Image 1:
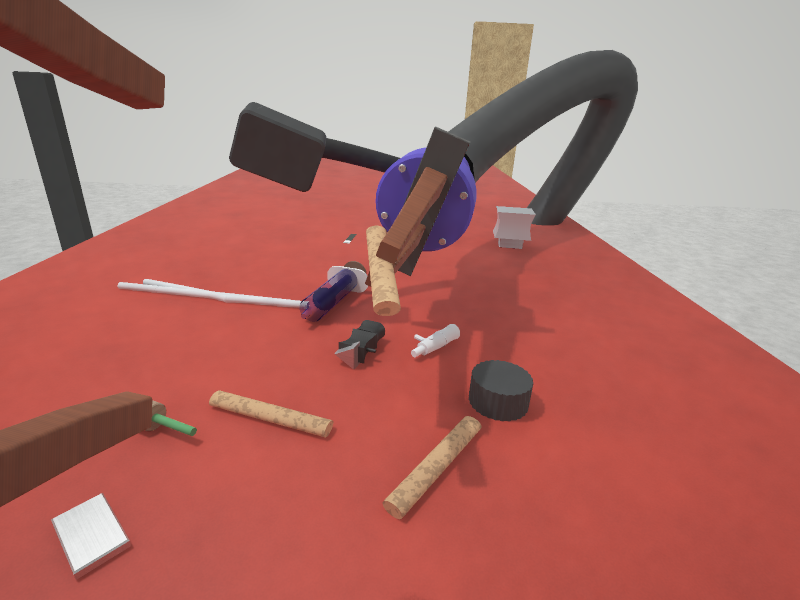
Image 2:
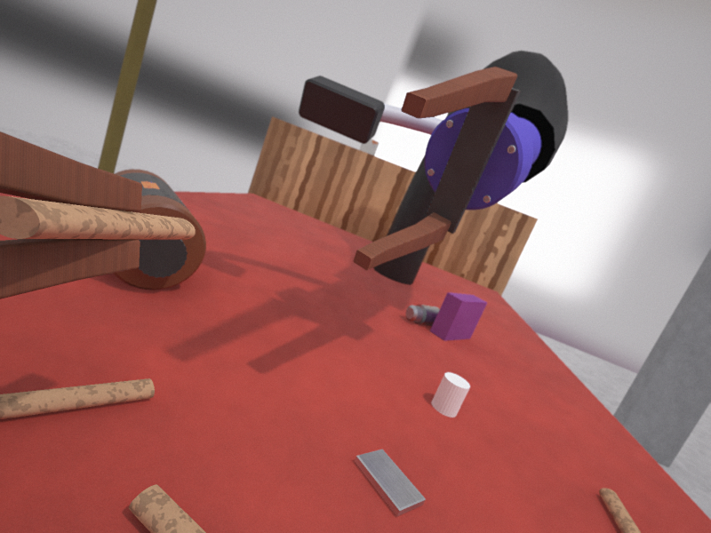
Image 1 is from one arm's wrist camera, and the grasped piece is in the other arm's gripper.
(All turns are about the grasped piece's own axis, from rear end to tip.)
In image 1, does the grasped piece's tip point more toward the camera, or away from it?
toward
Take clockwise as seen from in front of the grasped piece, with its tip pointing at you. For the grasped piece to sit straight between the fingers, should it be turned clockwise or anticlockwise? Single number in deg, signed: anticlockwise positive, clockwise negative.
-17.3
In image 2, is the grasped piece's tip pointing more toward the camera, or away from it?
away
